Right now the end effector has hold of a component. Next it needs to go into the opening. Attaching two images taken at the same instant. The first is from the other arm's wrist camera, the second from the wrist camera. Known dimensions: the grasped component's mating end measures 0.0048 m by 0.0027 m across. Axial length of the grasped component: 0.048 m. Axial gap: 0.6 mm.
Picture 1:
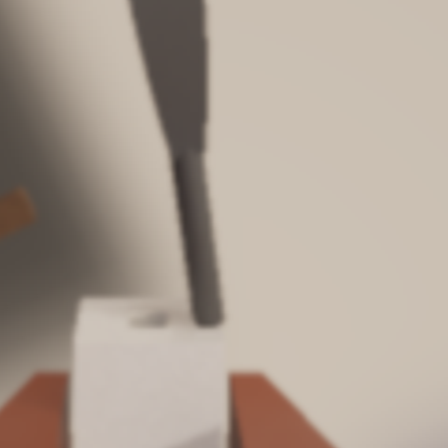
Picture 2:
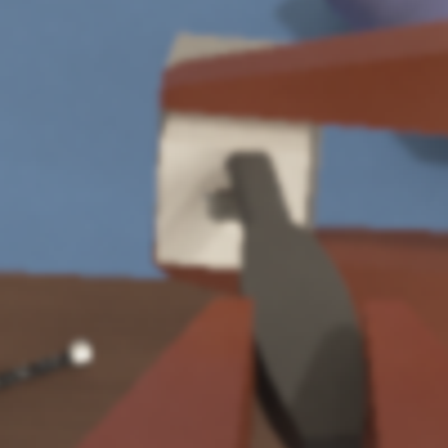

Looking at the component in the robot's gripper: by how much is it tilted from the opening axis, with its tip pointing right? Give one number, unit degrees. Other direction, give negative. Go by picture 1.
8
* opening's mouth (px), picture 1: (149, 319)
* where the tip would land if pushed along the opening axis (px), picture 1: (208, 324)
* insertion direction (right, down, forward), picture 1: [0.00, 0.94, 0.33]
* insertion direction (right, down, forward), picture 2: [-0.02, -0.40, 0.92]
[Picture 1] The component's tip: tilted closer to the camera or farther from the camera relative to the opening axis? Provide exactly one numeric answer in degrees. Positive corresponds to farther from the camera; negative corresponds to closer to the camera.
10
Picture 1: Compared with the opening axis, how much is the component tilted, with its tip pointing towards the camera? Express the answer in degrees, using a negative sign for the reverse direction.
-10
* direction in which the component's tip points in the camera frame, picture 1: [0.14, 0.86, 0.48]
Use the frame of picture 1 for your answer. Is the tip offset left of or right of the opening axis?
right
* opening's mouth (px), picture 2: (231, 208)
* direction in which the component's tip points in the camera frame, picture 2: [-0.18, -0.53, 0.83]
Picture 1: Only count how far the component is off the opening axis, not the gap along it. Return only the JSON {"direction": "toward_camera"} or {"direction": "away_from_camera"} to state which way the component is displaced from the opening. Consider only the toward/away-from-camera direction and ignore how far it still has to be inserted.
{"direction": "toward_camera"}
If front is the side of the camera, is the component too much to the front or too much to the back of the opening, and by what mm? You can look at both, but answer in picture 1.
Too much to the front, 1 mm.
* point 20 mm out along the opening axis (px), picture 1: (149, 81)
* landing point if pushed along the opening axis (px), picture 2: (248, 160)
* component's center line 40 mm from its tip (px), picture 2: (314, 389)
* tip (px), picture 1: (208, 317)
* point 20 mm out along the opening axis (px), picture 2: (220, 281)
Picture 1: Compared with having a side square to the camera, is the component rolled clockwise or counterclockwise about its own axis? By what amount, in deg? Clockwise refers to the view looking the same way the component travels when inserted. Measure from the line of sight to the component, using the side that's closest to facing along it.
Can't tell exactly from this view: probably between 1 degree clockwise and 30 degrees counterclockwise. I'd look again from closer, or from another side.
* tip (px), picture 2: (248, 162)
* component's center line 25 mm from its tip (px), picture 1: (168, 23)
